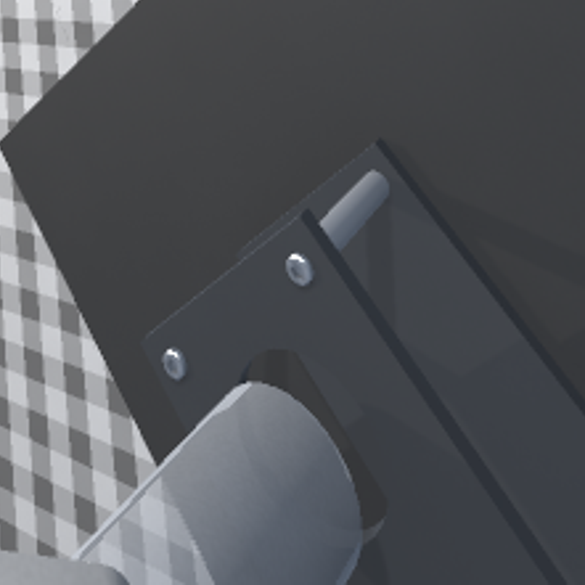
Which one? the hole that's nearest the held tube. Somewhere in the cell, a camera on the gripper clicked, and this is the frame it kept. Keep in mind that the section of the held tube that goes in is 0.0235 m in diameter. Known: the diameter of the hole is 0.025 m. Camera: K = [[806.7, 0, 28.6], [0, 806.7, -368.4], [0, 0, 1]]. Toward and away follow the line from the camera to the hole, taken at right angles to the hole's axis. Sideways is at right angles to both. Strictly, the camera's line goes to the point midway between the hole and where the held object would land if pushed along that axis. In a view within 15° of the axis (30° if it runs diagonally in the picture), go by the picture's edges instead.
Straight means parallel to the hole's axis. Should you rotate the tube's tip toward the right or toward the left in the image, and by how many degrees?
Toward the left, 2°
